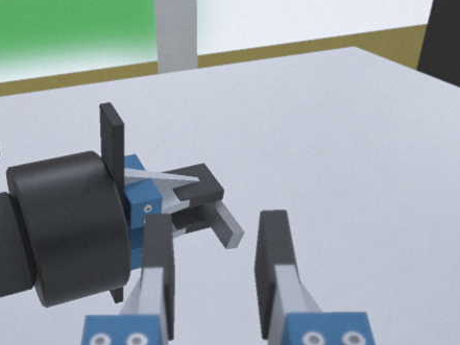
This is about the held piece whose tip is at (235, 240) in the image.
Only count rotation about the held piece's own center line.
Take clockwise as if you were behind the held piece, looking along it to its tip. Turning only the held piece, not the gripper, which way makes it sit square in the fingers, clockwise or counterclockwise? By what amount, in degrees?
clockwise, 13°
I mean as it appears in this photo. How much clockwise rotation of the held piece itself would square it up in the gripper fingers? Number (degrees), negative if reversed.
-13
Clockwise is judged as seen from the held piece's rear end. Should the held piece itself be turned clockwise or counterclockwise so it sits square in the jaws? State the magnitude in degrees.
clockwise, 13°
